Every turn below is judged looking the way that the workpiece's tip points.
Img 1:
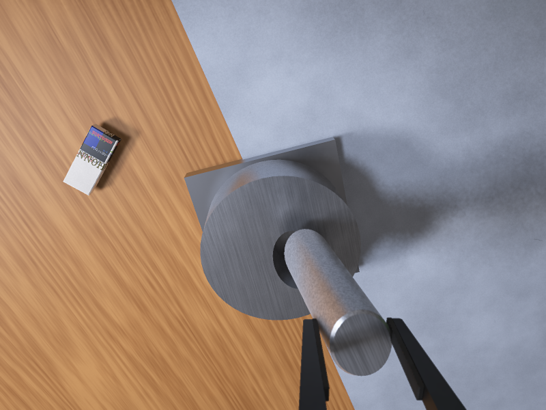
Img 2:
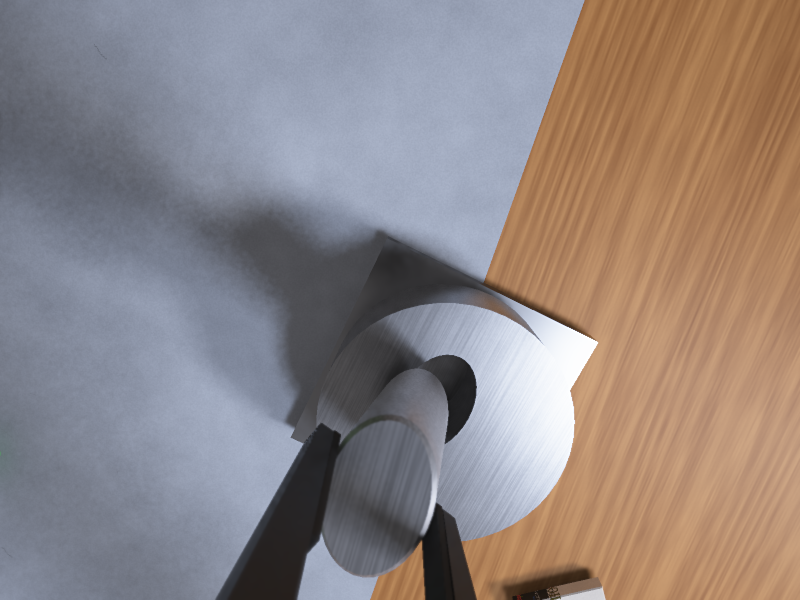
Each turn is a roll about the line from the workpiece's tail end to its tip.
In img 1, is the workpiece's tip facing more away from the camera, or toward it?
Away

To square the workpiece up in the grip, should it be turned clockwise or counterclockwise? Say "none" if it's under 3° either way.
Clockwise
